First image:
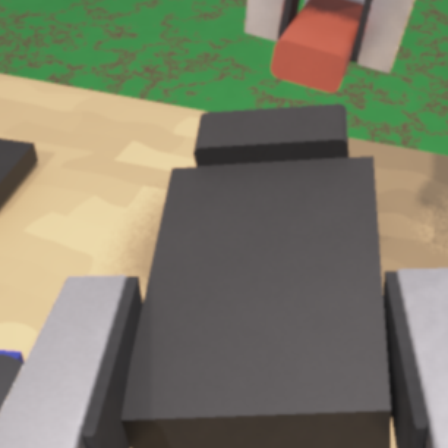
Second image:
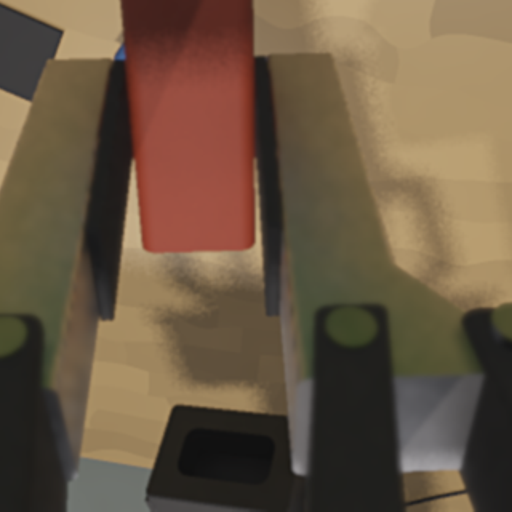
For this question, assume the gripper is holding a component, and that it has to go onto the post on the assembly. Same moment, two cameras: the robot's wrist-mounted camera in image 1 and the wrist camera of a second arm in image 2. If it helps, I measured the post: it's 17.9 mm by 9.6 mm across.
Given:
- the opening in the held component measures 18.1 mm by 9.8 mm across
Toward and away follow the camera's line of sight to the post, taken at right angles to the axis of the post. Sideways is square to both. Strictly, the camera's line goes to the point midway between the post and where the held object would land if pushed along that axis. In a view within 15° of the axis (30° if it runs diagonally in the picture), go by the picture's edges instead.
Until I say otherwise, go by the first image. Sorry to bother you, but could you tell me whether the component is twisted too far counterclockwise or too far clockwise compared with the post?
Counterclockwise

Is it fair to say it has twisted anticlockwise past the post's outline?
Yes

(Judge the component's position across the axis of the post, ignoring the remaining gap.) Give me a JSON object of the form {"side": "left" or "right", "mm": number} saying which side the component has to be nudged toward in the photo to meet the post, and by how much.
{"side": "left", "mm": 3.0}

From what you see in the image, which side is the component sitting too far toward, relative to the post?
The right

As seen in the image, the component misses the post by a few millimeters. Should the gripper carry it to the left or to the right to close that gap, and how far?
To the left, 3.0 mm

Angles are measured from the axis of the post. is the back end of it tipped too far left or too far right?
right

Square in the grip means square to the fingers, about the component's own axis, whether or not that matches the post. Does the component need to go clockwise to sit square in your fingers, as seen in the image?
Yes

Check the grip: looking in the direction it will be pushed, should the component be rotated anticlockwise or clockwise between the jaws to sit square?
It should be rotated clockwise between the jaws.

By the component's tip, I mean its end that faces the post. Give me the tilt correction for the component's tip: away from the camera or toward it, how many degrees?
Away from the camera, 8°

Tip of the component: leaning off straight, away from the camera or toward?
Toward

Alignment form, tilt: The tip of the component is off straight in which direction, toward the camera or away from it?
The tip is off straight by 8° toward the camera.
